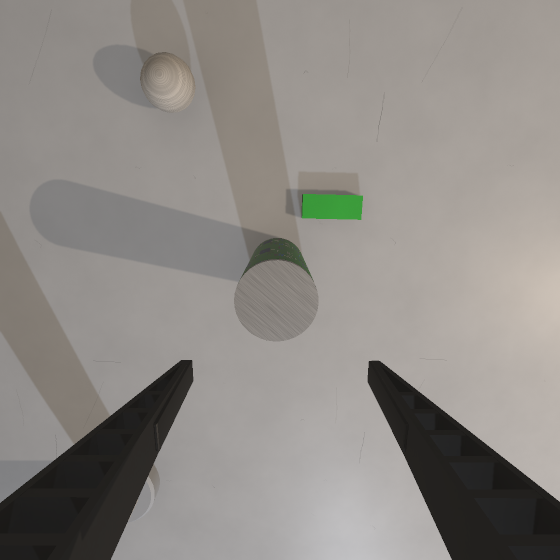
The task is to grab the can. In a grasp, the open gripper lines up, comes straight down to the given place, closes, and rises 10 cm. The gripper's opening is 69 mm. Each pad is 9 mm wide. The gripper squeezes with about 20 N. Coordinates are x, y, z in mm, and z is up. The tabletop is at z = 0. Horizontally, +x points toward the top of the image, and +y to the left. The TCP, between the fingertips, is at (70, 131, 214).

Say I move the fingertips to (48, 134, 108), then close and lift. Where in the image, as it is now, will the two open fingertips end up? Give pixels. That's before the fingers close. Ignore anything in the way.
(228, 327) and (324, 327)

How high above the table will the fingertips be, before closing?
108 mm

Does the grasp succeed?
No.
